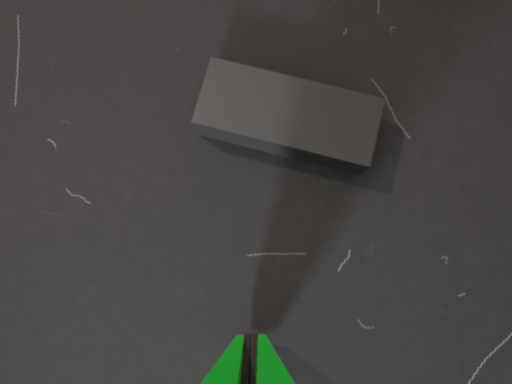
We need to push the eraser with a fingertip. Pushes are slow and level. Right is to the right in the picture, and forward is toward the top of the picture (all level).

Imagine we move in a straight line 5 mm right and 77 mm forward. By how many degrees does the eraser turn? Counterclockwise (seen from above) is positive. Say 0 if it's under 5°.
-27

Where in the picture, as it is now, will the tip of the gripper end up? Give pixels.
(266, 106)

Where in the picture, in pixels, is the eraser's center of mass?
(287, 117)

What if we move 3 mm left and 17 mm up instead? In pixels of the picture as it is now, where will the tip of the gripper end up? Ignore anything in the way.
(236, 363)
